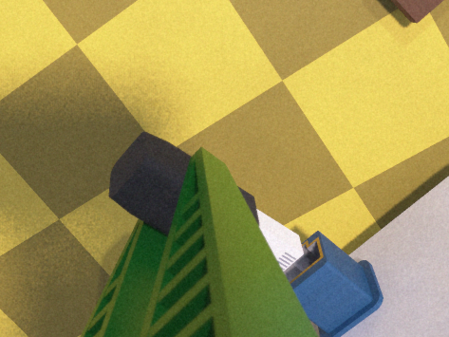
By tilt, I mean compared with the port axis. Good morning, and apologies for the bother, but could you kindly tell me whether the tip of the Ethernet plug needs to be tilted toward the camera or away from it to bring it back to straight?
Toward
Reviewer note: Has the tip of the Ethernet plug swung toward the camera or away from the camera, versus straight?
The tip has swung 6° away from the camera.
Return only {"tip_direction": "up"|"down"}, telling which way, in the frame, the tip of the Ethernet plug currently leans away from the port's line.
{"tip_direction": "up"}
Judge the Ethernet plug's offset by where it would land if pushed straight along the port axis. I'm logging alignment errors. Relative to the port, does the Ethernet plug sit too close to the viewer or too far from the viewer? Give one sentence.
It sits too close to the viewer.
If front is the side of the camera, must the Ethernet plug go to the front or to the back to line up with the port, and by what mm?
To the back, 5 mm.
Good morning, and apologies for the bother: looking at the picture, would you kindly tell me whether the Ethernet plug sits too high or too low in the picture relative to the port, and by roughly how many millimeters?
Too low, by 2 mm
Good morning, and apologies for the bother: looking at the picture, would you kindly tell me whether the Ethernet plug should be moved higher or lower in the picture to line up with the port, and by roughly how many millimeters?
Higher, by 2 mm
